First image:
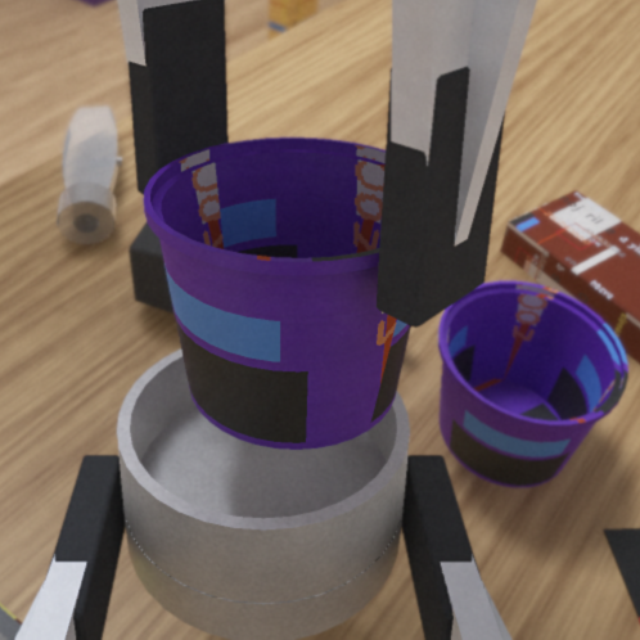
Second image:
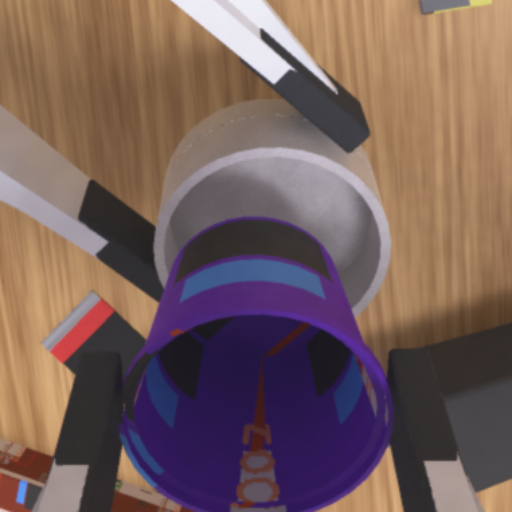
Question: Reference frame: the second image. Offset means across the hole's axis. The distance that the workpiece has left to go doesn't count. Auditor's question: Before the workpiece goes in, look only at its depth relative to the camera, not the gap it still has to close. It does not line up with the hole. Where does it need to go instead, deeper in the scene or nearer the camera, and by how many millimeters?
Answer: Nearer the camera, 2.8 mm
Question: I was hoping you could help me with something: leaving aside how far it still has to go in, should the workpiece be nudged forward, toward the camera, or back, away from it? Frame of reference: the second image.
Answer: forward
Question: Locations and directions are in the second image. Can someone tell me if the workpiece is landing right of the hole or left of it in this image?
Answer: It's landing left of it.
